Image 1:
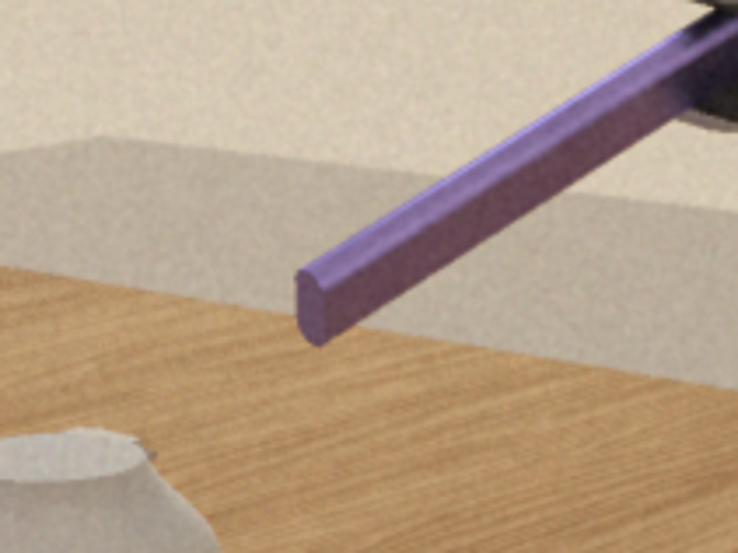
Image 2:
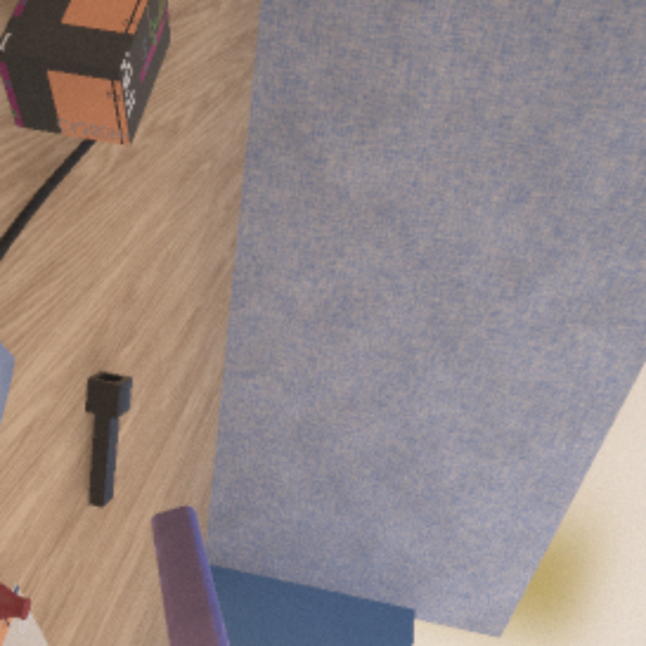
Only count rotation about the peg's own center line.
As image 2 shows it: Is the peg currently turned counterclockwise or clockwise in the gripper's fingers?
counterclockwise
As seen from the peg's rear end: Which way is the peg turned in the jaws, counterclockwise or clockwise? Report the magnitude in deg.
counterclockwise, 15°
